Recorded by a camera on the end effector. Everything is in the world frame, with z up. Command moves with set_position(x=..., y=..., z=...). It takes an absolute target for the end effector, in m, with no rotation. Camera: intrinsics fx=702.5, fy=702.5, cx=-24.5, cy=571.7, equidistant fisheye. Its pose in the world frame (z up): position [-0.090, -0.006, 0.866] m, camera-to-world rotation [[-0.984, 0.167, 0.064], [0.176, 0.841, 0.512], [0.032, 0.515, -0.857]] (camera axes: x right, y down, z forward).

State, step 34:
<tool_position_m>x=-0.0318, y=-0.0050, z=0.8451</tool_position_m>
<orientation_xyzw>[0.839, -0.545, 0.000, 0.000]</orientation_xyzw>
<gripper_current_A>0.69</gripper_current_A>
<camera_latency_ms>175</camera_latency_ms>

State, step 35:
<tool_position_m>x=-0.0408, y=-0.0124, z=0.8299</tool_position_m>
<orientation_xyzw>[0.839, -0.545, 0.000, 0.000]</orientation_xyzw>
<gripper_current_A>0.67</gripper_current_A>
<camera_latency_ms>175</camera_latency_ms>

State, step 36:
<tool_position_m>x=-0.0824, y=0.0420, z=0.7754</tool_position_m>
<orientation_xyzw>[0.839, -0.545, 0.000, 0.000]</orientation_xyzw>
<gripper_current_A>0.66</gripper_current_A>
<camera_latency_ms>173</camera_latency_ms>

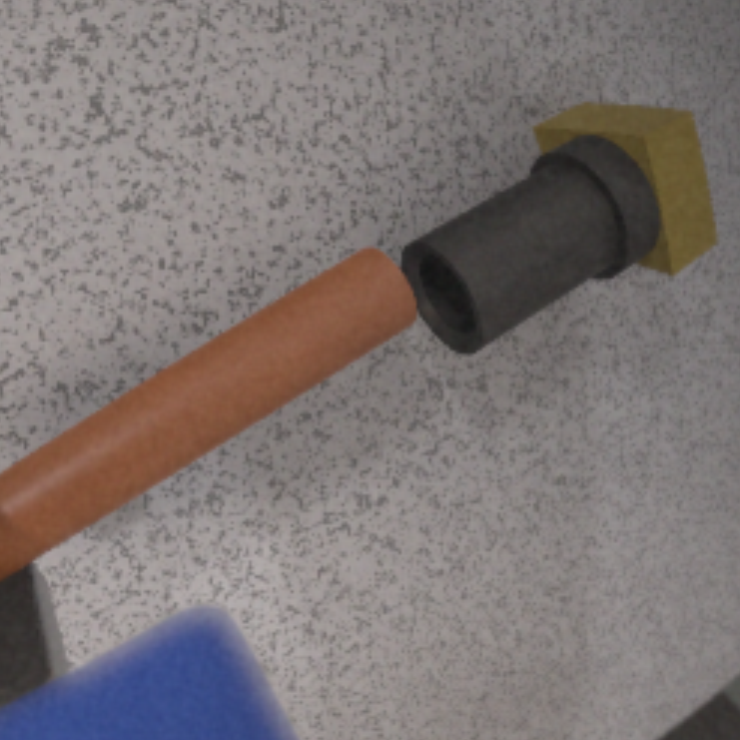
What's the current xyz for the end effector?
x=-0.0824, y=0.0420, z=0.7754
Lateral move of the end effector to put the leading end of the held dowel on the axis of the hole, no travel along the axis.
set_position(x=-0.0849, y=0.0477, z=0.7750)
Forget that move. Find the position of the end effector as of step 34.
x=-0.0318, y=-0.0050, z=0.8451
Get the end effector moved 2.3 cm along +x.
set_position(x=-0.0594, y=0.0420, z=0.7754)
